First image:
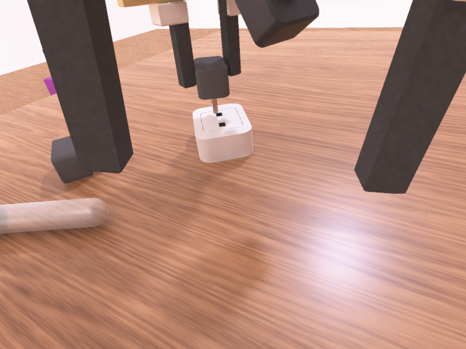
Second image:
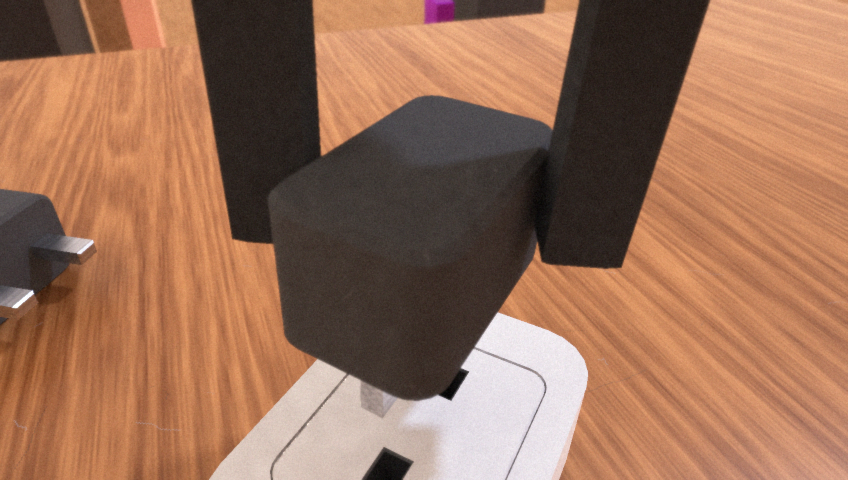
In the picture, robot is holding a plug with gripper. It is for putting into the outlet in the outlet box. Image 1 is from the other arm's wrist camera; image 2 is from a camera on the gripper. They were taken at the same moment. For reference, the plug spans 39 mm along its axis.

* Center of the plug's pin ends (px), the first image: [214, 107]
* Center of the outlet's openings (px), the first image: [220, 119]
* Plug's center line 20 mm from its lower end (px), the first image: [212, 85]
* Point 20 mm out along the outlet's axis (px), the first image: [217, 97]
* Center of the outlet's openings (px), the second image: [418, 422]
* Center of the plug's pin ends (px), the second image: [416, 356]
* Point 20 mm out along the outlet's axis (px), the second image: [420, 339]
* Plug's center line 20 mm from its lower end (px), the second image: [422, 266]
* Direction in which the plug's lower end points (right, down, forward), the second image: [-0.05, 0.81, 0.58]
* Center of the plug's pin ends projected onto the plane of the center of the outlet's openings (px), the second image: [415, 393]
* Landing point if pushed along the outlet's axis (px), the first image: [215, 117]
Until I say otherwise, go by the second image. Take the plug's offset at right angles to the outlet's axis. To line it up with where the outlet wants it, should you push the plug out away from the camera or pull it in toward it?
Pull in
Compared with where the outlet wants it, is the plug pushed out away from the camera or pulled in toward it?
Pushed out
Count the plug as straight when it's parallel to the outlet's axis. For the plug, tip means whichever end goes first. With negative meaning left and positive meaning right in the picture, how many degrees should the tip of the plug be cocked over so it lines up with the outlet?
2°
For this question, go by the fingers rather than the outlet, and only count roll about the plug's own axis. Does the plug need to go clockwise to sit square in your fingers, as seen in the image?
No
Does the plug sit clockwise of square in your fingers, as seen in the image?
Yes
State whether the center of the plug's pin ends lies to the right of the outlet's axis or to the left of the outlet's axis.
Left
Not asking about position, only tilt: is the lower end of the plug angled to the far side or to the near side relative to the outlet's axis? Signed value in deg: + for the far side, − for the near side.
1
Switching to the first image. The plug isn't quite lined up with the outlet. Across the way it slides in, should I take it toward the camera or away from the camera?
toward
